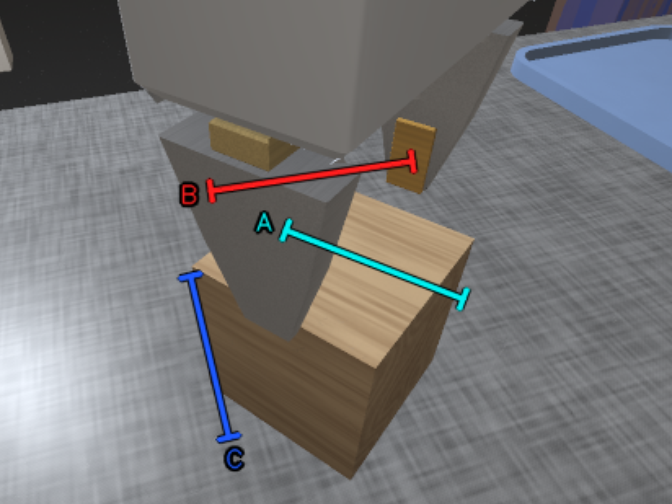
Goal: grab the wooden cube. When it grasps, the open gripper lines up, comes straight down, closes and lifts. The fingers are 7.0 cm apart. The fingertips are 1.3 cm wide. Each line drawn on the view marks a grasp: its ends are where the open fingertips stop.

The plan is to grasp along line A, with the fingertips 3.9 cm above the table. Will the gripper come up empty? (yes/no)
no
